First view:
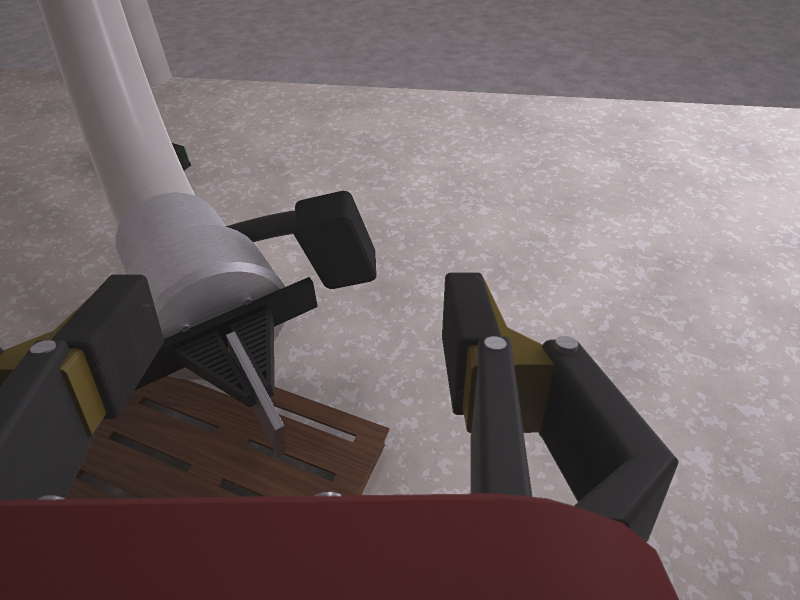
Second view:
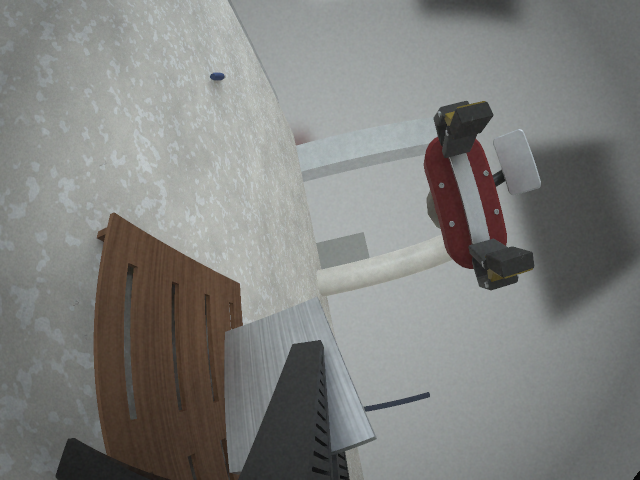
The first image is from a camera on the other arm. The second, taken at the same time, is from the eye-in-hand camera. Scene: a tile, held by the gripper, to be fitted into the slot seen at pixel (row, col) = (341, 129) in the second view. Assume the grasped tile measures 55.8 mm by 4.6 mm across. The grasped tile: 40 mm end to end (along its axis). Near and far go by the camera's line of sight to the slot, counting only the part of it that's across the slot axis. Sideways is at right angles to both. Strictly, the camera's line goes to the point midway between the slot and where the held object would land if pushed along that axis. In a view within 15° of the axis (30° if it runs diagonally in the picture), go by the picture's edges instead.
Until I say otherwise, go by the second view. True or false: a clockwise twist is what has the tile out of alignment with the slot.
True
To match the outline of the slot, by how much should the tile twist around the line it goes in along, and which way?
Anticlockwise, 34°.
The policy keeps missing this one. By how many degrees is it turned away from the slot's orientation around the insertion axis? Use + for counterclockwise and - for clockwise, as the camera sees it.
-34°
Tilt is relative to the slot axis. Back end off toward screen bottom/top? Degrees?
Toward screen top, 14°
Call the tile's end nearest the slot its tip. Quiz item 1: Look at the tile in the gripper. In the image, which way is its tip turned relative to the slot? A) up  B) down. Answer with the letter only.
B
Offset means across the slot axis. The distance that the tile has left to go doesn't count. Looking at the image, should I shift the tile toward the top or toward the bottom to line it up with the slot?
Shift it toward the top of the image.
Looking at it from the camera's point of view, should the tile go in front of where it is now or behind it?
front
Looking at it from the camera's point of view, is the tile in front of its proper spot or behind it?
behind
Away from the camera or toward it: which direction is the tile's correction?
Toward the camera.
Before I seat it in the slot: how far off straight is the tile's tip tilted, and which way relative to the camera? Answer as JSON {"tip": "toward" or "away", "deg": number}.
{"tip": "toward", "deg": 4}
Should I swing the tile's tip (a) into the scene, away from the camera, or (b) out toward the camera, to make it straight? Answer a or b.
a
